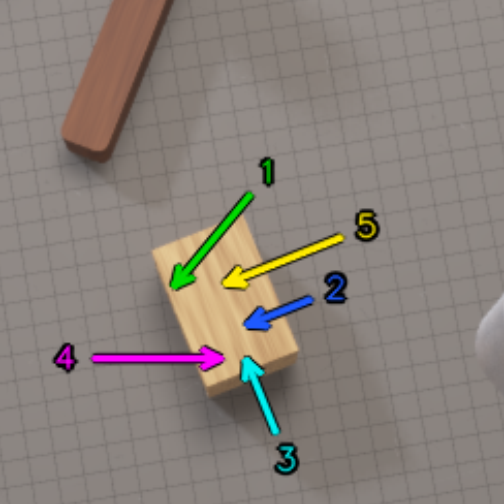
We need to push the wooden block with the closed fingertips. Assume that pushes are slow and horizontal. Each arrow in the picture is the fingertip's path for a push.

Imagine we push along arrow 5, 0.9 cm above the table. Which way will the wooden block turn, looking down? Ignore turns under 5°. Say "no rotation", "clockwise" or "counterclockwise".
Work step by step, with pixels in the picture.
The push goes from (340, 237) to (226, 283).
In the picture, it goes mostly left.
The center of mass is at (225, 308).
The push's line passes above the center of mass.
Pushing left, above the center of mass, turns it counterclockwise.
Answer: counterclockwise
